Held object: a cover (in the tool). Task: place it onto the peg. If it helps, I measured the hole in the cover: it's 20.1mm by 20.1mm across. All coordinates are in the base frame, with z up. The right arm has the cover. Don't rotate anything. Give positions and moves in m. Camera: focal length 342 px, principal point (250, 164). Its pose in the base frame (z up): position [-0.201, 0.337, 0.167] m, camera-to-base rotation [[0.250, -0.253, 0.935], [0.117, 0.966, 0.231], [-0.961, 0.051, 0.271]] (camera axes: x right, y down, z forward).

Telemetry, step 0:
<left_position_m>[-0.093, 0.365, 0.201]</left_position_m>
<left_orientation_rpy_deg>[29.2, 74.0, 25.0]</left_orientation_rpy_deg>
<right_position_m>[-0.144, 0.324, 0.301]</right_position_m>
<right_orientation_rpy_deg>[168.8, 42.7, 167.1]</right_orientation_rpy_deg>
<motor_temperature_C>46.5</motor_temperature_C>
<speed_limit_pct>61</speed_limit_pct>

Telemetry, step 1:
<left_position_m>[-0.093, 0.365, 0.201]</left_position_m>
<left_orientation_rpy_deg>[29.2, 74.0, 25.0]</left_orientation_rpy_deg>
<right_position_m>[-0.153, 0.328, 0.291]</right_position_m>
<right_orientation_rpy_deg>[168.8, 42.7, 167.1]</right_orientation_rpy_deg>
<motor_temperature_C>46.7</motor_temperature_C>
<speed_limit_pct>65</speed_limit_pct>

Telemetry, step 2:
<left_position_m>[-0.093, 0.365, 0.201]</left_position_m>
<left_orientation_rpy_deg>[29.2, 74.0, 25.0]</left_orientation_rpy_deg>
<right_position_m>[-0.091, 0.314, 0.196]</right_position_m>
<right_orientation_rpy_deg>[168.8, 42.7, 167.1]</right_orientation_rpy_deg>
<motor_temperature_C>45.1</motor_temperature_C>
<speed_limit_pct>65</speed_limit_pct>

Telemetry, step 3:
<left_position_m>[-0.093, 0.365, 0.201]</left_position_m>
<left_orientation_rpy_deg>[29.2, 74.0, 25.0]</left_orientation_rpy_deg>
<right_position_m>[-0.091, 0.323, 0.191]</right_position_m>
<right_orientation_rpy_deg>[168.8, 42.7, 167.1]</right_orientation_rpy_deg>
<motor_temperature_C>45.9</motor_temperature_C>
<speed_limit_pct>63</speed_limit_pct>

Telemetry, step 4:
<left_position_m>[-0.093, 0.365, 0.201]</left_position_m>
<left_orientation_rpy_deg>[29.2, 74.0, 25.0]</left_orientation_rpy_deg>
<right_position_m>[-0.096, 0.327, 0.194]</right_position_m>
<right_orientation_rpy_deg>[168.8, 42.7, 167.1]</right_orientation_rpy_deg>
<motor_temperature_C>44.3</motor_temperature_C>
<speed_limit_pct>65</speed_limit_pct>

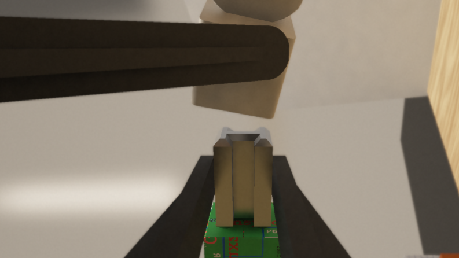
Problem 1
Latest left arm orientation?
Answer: [29.2, 74.0, 25.0]

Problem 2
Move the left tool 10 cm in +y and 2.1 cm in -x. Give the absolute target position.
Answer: [-0.114, 0.465, 0.201]

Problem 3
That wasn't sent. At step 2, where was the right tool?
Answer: [-0.091, 0.314, 0.196]
